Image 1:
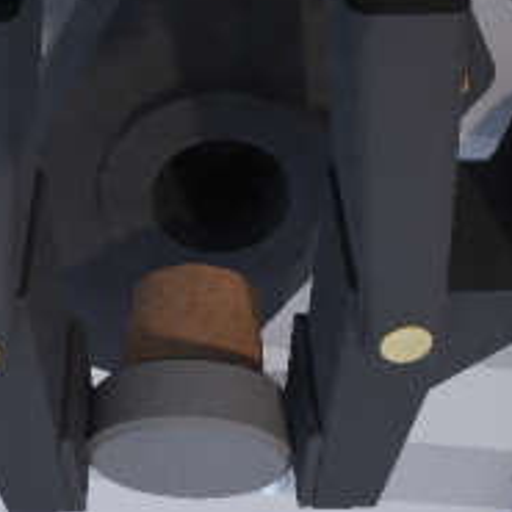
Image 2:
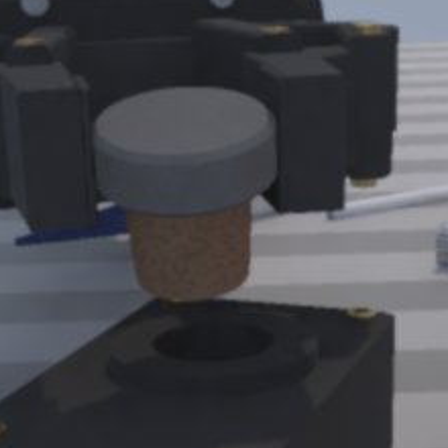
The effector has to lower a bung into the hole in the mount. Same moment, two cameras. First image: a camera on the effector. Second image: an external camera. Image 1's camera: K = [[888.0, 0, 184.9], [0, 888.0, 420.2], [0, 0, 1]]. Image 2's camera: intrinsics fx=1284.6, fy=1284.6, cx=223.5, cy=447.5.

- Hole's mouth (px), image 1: (220, 200)
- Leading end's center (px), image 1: (196, 300)
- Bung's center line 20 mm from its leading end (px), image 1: (190, 438)
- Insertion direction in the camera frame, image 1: [-0.01, -0.80, 0.61]
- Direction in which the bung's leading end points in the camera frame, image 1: [0.04, -0.91, 0.41]
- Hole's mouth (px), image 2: (213, 341)
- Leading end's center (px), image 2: (193, 272)
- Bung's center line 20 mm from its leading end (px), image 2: (183, 145)
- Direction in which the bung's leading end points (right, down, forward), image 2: [0.05, 0.80, 0.59]
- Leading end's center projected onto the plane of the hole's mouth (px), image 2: (196, 355)
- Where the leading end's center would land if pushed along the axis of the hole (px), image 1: (194, 235)

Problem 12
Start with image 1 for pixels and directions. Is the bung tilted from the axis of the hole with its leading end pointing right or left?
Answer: Right

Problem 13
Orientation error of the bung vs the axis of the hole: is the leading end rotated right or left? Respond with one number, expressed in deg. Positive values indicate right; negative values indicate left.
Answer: +3.8

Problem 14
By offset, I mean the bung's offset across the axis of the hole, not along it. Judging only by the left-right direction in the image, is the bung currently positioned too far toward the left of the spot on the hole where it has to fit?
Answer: Yes

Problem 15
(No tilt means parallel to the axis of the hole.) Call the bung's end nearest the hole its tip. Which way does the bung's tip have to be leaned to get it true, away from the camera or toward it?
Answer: Away

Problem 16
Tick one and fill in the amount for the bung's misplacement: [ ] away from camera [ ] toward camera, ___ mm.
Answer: Away from camera, 6.0 mm

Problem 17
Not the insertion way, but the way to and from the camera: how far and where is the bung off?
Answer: 6.0 mm too far from the camera
